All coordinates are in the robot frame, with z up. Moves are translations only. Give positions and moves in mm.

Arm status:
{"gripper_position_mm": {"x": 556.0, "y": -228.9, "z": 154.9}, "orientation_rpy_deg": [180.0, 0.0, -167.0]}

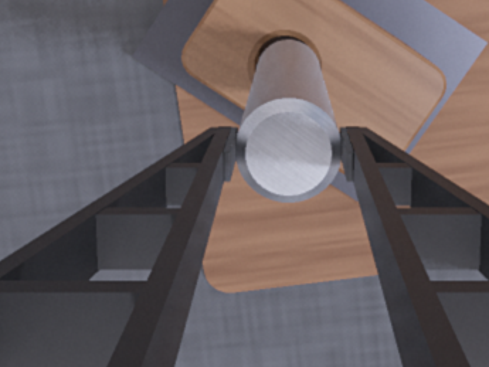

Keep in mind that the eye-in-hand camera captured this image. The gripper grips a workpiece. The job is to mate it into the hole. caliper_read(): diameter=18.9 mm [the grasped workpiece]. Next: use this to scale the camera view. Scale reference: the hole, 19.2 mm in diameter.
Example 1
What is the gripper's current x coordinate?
556.0 mm
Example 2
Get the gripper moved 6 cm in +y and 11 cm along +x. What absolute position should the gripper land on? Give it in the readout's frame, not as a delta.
{"x": 666.0, "y": -168.9, "z": 154.9}
